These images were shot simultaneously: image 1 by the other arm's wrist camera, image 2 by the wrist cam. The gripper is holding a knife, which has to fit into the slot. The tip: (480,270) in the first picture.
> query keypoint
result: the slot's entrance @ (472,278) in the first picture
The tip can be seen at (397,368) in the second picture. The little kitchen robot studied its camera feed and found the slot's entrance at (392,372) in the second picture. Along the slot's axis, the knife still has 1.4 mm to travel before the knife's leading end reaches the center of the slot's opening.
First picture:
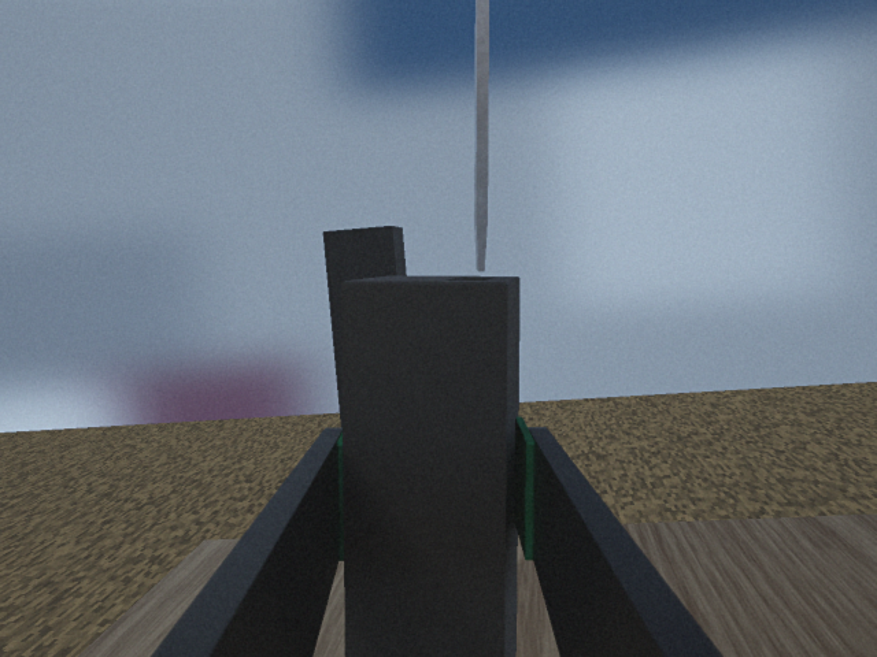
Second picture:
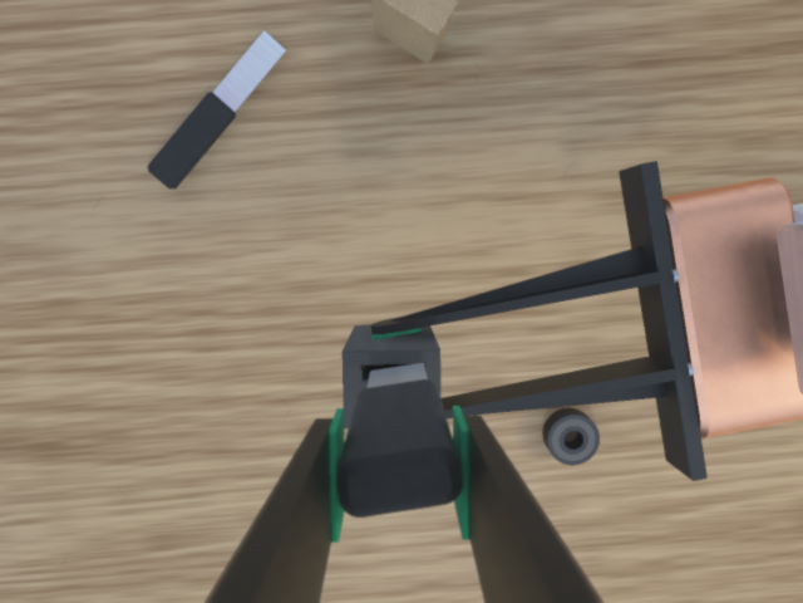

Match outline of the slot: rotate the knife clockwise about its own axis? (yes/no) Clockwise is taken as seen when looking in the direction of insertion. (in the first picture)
Yes
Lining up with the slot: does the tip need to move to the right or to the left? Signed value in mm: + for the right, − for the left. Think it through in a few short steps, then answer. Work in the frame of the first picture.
Tip at (480,270), slot at (472,278)
Gap along the axis ≈ 1.4 mm
Pushed straight in, it lands at (480,278)
Its miss has a component of 8.3 px to the right
Scale that way ≈ 6.04 px/mm
Offset = 8.3 / 6.04 = 1.4 mm
Final answer: -1.4
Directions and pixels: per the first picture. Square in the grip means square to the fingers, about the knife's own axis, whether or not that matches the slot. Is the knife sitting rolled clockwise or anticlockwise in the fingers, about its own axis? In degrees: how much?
8 degrees anticlockwise
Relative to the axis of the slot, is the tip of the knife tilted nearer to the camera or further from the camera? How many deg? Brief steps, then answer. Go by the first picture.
Tip at (480,270)
30 mm back along its center line: (481,84)
If it were straight, that would be at (481,84)
The difference has a component of 0.0 px nearer to the camera
At about 1.38 px/mm, that's 0.0 / 1.38 = 0.0 mm
Its back end leans asin(0.0 / 30) = 0° that way
Final answer: 0 degrees
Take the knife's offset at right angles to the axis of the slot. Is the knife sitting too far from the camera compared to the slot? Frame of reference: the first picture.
No
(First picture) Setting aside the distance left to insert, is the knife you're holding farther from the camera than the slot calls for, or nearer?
Nearer
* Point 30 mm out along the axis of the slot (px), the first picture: (472,95)
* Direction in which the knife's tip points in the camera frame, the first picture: [0.00, 1.00, 0.09]
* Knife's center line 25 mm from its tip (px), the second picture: (397,383)
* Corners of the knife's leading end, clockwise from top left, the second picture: (371,370), (423,362), (423,365), (371,373)
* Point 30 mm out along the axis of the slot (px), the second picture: (392,392)
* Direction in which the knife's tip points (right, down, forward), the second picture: [-0.01, -0.07, 1.00]
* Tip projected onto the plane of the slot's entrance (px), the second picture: (397,367)
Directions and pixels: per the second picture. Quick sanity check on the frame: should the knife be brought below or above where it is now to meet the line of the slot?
Below
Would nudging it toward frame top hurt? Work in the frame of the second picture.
Yes
